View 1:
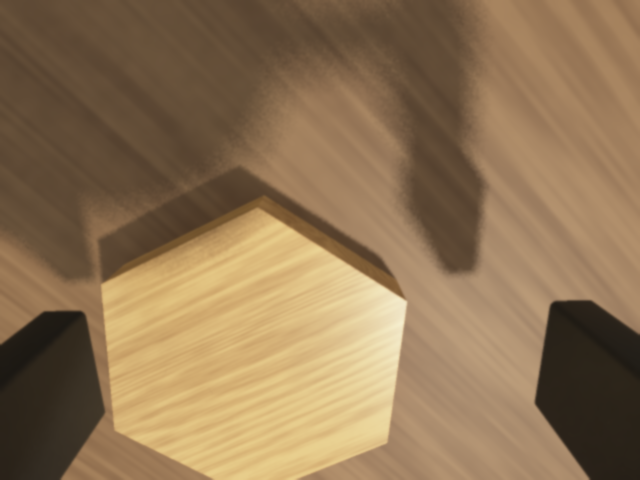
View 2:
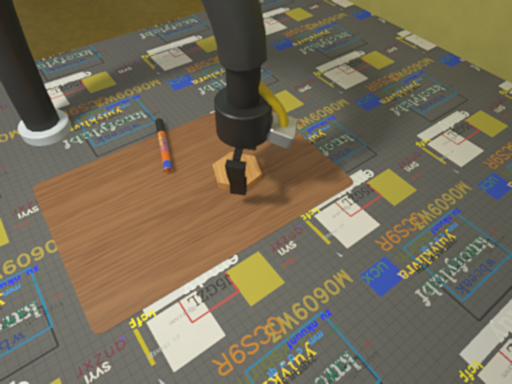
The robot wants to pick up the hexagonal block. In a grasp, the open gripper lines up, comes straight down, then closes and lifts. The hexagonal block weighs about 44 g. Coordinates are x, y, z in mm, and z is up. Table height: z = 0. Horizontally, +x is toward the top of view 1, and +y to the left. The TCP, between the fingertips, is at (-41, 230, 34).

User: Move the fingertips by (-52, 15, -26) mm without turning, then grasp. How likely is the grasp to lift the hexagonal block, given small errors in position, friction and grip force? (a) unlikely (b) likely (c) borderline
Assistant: c

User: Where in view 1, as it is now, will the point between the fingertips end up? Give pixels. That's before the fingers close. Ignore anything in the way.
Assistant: (271, 460)

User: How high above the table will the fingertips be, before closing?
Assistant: 8 mm

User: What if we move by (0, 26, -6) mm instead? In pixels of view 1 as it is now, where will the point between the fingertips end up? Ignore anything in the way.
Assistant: (206, 345)

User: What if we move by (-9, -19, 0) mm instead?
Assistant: (407, 397)

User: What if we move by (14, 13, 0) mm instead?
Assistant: (256, 301)

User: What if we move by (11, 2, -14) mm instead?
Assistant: (309, 283)

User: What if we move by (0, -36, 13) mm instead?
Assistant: (511, 396)

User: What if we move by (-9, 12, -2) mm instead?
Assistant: (267, 388)
